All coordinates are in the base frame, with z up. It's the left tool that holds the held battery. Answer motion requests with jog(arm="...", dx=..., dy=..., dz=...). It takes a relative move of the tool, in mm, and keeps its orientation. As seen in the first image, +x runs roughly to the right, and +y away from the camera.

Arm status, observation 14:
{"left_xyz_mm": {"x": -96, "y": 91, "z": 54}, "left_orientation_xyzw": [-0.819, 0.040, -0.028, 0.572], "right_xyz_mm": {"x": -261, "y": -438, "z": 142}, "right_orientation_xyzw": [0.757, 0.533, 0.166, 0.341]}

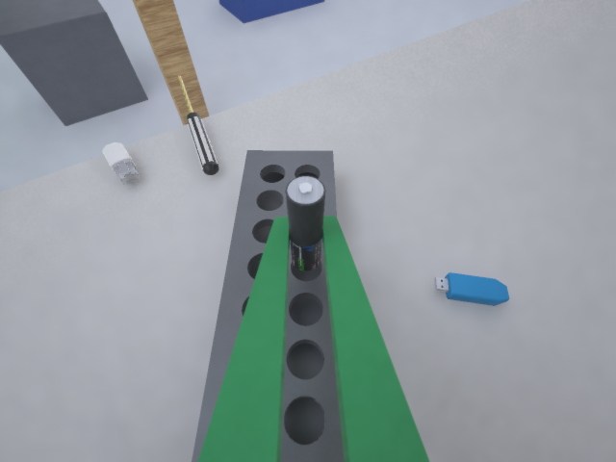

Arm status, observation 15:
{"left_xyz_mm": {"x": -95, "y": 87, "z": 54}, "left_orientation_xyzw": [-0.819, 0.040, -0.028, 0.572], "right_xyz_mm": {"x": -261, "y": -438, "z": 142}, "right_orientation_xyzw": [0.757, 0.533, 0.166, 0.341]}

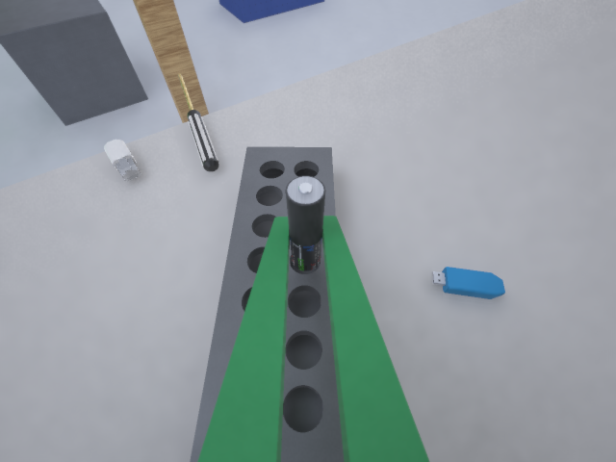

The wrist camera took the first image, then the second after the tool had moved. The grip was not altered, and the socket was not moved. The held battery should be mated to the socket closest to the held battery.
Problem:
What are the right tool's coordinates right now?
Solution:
{"x": -261, "y": -438, "z": 142}

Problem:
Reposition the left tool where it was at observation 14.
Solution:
jog(arm="left", dx=-1, dy=4, dz=0)

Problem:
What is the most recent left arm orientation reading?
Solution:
[-0.819, 0.040, -0.028, 0.572]
